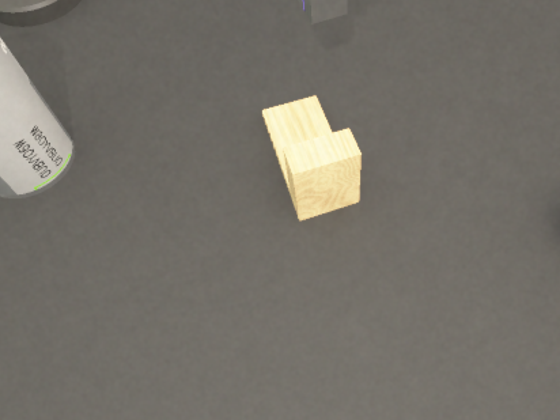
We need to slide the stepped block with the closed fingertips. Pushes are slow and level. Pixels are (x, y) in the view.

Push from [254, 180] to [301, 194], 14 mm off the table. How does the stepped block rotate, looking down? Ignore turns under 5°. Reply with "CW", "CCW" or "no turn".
CCW
